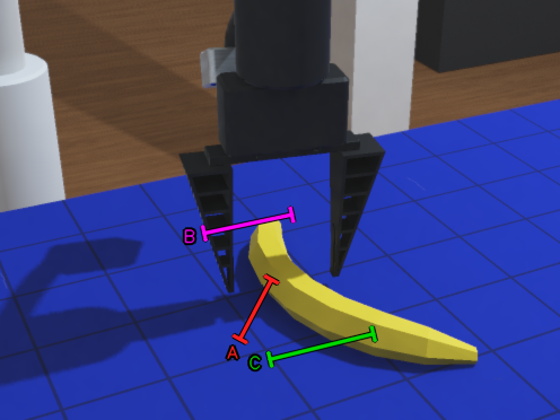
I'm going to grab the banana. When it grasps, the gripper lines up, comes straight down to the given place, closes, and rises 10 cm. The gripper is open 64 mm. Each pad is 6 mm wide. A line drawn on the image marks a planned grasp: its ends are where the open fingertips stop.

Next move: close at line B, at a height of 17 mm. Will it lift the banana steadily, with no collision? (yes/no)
no
